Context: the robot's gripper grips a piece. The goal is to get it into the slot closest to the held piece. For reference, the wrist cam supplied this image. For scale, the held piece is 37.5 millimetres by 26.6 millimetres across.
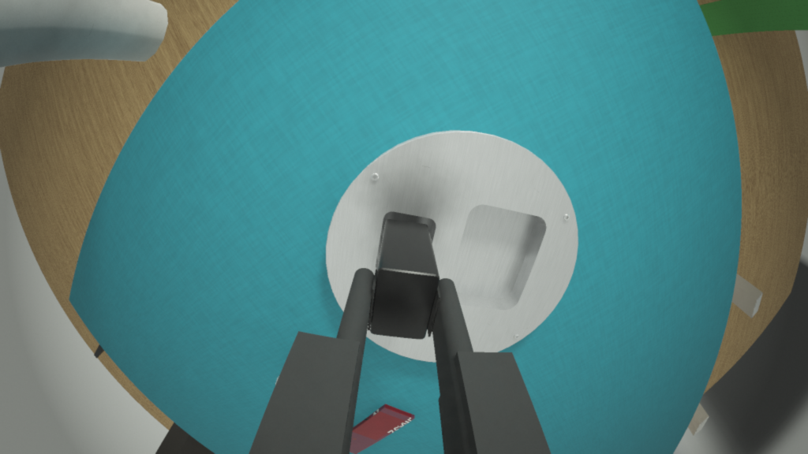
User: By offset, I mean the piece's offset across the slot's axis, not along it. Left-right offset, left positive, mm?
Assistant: 1 mm

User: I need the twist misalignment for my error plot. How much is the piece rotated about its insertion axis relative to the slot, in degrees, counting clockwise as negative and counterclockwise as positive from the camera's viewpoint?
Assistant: 2°

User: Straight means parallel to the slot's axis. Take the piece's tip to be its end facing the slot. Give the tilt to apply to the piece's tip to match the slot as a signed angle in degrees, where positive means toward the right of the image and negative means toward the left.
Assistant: +2°

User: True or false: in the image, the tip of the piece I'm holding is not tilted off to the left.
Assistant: False
